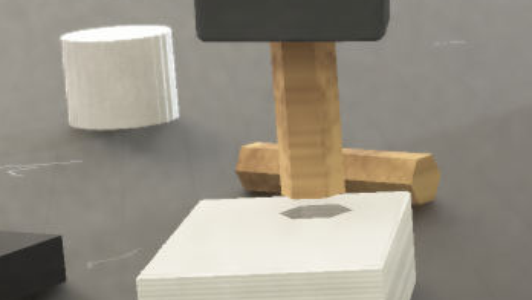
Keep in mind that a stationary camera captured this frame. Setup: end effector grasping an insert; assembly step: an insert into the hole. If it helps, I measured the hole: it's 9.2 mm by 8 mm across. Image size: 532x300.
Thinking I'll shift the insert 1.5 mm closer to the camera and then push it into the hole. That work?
Not yet. Turn the insert 2° counterclockwise, as seen from its tail end. Then make that move, and slide it straight in.
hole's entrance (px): x=315, y=211
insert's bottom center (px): x=313, y=193
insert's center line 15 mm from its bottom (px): x=304, y=71
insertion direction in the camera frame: [0.06, 0.96, 0.27]
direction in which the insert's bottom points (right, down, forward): [0.05, 0.96, 0.27]
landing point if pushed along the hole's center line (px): x=314, y=209
